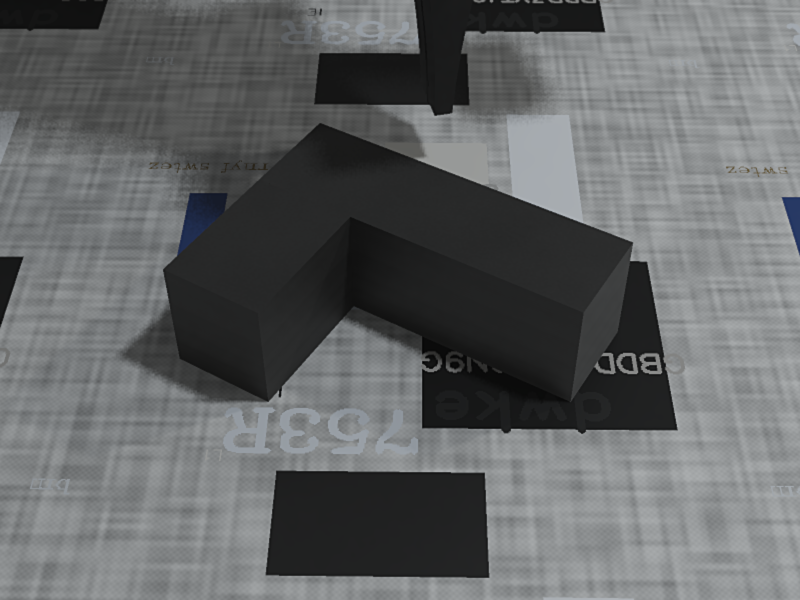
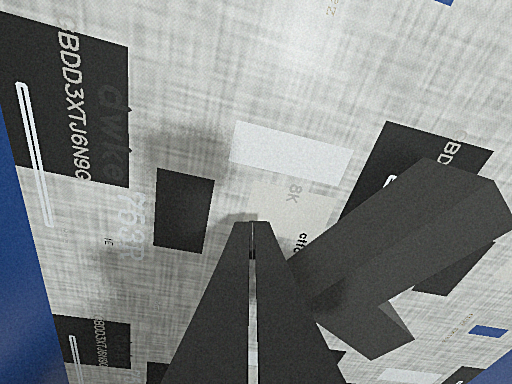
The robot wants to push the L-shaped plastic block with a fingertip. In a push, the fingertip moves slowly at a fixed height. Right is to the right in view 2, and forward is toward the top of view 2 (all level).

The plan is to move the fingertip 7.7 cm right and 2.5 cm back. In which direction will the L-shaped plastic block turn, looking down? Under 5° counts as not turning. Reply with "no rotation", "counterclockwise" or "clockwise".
clockwise

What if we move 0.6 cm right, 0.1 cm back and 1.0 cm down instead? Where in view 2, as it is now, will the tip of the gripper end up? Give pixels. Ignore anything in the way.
(262, 215)

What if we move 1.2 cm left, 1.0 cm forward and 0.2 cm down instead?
(225, 204)
